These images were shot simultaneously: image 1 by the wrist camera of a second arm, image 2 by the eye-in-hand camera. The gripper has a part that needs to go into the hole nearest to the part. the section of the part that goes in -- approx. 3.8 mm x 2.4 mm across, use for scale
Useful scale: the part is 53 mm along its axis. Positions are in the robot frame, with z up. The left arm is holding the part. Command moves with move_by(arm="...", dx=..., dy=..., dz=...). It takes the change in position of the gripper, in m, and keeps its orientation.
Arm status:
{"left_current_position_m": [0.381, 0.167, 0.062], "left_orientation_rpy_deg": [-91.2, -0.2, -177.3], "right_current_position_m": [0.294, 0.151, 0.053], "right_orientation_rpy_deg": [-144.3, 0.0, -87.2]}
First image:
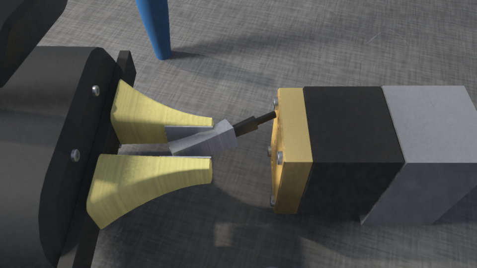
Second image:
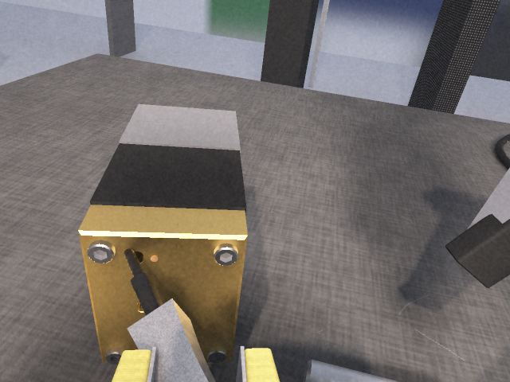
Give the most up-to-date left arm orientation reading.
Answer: [-91.2, -0.2, -177.3]

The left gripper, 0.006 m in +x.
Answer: move_by(arm="left", dx=0.006, dy=0.000, dz=0.000)
